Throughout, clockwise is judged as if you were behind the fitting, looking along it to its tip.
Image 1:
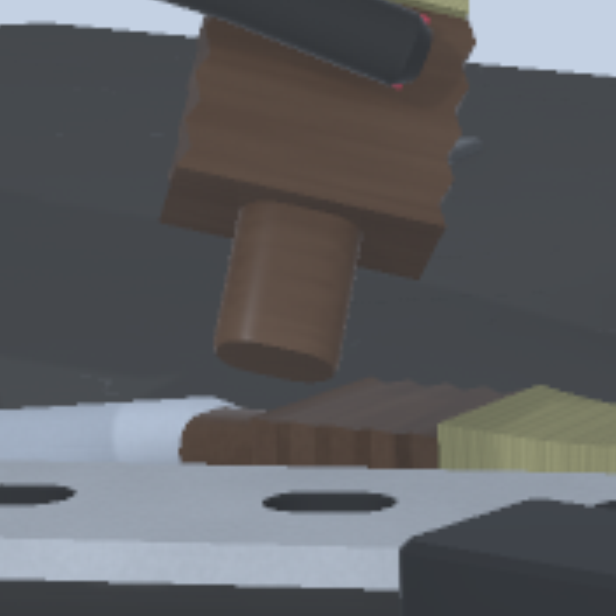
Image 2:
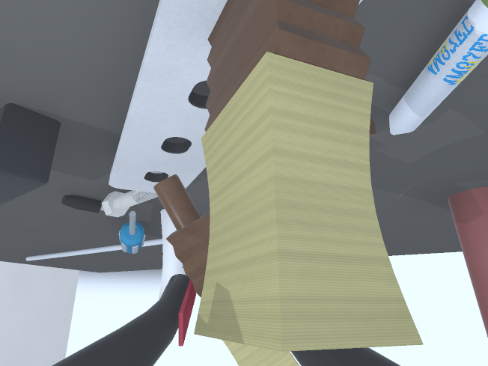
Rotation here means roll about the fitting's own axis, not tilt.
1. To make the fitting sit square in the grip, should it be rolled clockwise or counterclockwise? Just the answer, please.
Counterclockwise

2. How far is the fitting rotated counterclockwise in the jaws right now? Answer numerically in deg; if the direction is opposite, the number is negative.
-7.2
